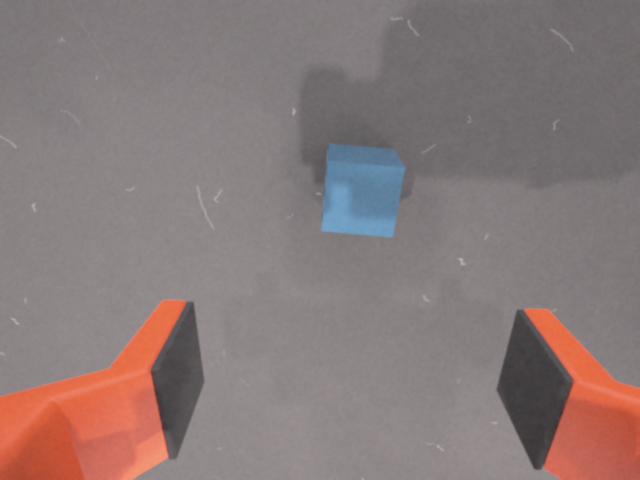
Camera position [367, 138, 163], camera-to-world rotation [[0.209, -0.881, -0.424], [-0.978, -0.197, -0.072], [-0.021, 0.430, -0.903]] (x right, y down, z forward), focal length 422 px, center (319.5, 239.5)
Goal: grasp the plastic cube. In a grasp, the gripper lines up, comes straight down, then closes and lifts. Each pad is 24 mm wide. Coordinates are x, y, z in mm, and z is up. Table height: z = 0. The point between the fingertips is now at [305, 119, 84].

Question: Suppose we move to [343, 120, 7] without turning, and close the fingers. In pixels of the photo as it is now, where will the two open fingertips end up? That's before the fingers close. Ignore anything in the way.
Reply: [266, 121] and [464, 125]

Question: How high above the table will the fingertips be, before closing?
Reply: 7 mm

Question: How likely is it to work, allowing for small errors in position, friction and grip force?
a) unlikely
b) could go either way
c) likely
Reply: b

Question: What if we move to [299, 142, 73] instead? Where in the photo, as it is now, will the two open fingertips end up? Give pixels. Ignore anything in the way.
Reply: [121, 317] and [395, 324]

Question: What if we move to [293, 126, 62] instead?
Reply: [192, 321] and [436, 327]
